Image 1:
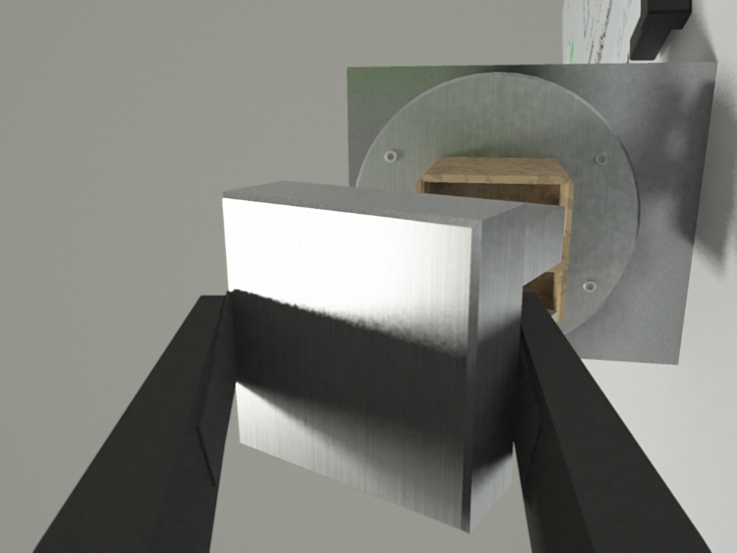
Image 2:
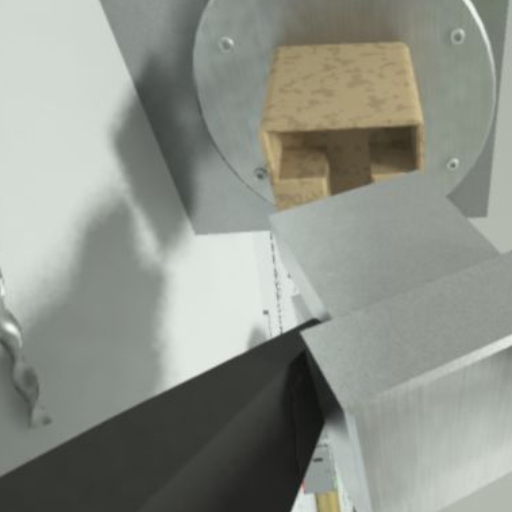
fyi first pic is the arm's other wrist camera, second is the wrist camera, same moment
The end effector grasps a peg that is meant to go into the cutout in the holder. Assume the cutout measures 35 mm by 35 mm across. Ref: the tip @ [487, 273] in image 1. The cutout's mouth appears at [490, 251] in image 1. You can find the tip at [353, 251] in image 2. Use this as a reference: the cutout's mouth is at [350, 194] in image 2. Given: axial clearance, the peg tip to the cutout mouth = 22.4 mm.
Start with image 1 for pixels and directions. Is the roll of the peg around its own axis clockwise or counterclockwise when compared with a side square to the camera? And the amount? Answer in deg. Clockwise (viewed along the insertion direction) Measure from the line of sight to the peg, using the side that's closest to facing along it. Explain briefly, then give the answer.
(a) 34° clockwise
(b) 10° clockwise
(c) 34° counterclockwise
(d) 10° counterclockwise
Across its tip, its midline runs from [484, 339] to [490, 203]
Square to the camera, that would run from [521, 336] to [453, 212]
So it's rolled about 34° clockwise
Answer: a
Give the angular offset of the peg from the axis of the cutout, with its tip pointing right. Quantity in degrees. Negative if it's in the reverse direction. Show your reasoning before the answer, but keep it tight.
Tip at [487, 273]
50 mm back along its center line: [359, 341]
If it were straight, that would be at [477, 359]
The difference has a component of 121.8 px left
At about 6.19 px/mm, that's 121.8 / 6.19 = 19.7 mm
Its back end leans asin(19.7 / 50) = 23° that way, so its tip points right
Answer: 23
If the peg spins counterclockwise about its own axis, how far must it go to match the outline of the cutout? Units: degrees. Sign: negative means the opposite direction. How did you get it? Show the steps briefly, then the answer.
Across its tip, its midline runs from [484, 339] to [490, 203]
Matched to the cutout, that would run from [484, 339] to [490, 203]
So it's rolled about 0°
Answer: 0
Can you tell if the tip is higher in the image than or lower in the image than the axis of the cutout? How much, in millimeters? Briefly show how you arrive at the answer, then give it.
Tip at [487, 273], cutout at [490, 251]
Gap along the axis ≈ 22.4 mm
Pushed straight in, it lands at [489, 250]
Its miss has a component of 1.0 px up in the image
Scale that way ≈ 3.78 px/mm
Offset = 1.0 / 3.78 = 0.3 mm
Answer: higher, 0.3 mm
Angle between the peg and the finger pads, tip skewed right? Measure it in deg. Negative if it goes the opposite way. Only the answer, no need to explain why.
35
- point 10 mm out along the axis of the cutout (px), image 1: [489, 261]
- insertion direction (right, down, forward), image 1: [0.19, -0.28, 0.94]
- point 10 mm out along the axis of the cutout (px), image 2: [351, 218]
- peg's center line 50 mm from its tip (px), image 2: [465, 406]
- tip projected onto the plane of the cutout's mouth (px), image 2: [351, 195]
